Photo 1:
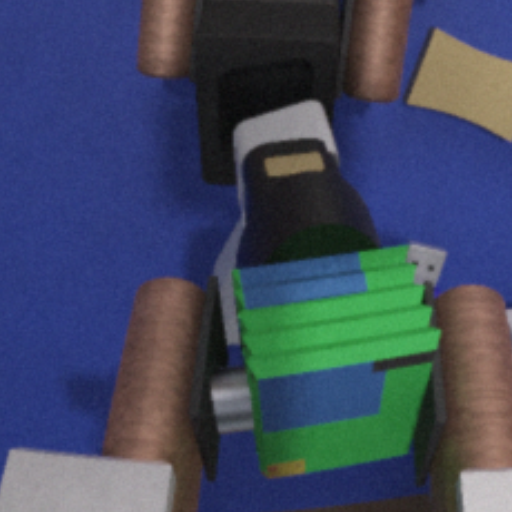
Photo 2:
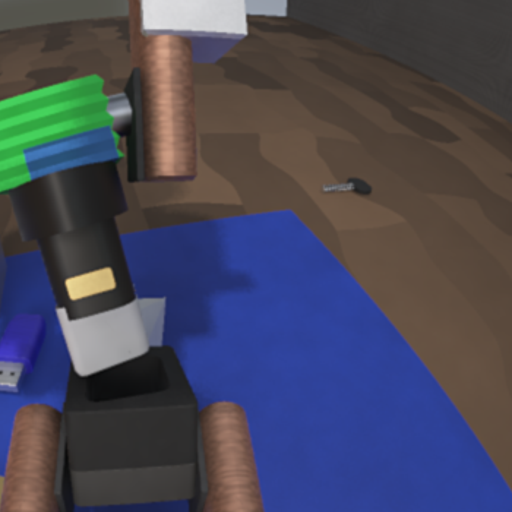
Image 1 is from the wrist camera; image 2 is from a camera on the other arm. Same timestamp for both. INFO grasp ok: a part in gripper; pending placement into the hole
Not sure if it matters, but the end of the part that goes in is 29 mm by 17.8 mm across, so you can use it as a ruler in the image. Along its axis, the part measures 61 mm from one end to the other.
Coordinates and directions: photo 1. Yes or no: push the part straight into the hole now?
No. Tilt the part's tail end 13° left, pivoting on its tip. Twist it 2° clockwise, as seen from its tail end. Move the part 3.6 mm left and 6.2 mm closer to the camera. Then push it straight in.
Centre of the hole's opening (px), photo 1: (264, 118)
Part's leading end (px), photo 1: (278, 157)
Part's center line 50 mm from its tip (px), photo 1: (328, 363)
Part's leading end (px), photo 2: (111, 348)
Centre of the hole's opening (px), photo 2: (126, 373)
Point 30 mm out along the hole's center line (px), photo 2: (120, 247)
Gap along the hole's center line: 4.4 mm
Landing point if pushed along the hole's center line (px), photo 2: (112, 364)
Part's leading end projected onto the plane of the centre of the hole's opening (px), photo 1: (279, 144)
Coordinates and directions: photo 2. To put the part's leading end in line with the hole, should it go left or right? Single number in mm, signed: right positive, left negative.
3.3
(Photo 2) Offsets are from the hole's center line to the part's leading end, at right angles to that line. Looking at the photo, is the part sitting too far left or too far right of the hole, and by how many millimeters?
Too far left, 3.3 mm
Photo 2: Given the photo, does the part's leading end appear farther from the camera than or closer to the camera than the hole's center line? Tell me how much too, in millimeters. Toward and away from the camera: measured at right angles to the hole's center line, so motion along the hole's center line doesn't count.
Farther, 6.4 mm
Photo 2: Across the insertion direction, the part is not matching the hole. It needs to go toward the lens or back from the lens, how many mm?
Toward the lens, 6.4 mm.
